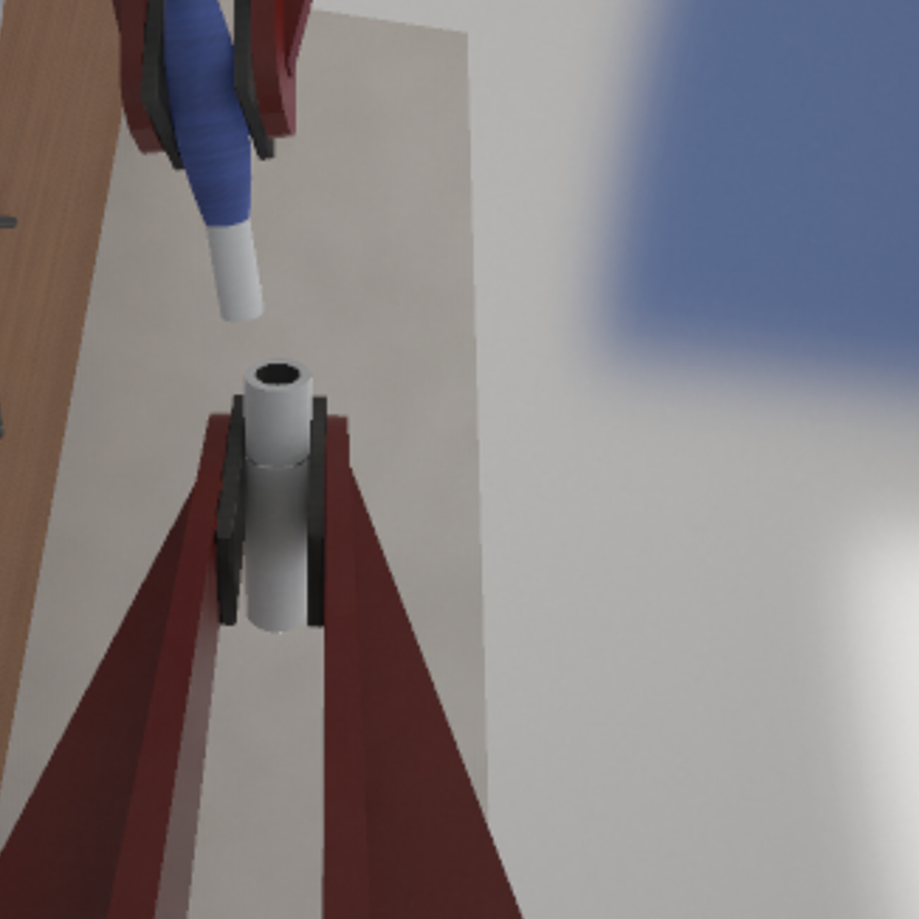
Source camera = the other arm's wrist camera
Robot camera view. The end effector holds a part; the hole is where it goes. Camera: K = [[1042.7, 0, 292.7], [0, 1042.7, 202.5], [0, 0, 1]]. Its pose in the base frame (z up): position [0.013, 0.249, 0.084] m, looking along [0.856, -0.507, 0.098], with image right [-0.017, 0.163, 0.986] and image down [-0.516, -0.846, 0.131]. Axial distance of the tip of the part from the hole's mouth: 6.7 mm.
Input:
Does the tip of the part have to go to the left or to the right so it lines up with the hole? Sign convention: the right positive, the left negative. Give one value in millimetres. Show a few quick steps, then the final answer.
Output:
Leading end at x=242, y=314, hole at x=277, y=374
Gap along the axis ≈ 6.7 mm
Pushed straight in, it lands at x=243, y=361
Its miss has a component of 34.7 px to the left
Scale that way ≈ 7.89 px/mm
Offset = 34.7 / 7.89 = 4.4 mm
Final answer: 4.4

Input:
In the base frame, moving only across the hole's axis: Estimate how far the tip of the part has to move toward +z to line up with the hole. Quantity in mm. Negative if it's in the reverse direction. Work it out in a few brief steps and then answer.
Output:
Move to the right ≈ 4.4 mm, along [0.01, 0.15, 0.99]
Move further from the camera ≈ -3.4 mm, along [0.98, -0.20, 0.02]
z: 4.4 × 0.99 + -3.4 × 0.02 = 4.3 mm
Final answer: 4.3

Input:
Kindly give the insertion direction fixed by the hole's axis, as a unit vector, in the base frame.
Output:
[-0.20, -0.97, 0.15]

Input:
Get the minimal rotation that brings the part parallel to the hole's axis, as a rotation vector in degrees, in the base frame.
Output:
[8, -1, 5]

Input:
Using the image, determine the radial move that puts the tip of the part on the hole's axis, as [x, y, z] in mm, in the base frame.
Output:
[-3.3, 1.3, 4.3]

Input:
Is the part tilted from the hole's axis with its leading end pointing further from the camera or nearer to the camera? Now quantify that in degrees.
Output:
nearer, 5 deg

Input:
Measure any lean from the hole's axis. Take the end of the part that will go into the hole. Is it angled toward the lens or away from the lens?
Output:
Toward the lens

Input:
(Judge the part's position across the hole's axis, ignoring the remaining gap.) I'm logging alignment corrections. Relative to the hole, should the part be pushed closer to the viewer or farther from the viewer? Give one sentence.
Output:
It should be pushed closer to the viewer.
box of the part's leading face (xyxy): [221, 306, 264, 322]
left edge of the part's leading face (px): x=221, y=317
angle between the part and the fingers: 48 deg
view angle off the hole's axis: 61 deg
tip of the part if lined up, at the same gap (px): x=278, y=325
